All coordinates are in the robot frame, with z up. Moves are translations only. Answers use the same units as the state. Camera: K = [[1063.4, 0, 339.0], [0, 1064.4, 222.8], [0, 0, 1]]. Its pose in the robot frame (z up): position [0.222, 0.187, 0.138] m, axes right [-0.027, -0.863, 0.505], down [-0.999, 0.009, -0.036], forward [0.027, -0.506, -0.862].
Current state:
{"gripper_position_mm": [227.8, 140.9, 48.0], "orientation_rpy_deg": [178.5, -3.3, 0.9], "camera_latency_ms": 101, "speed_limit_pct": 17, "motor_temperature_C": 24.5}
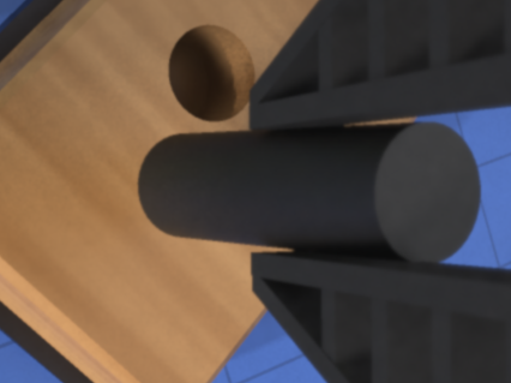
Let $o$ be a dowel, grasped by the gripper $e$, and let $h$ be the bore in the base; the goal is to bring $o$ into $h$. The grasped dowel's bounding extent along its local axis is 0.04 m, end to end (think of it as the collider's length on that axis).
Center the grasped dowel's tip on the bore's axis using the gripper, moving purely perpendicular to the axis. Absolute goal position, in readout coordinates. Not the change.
[241.5, 132.8, 48.3]
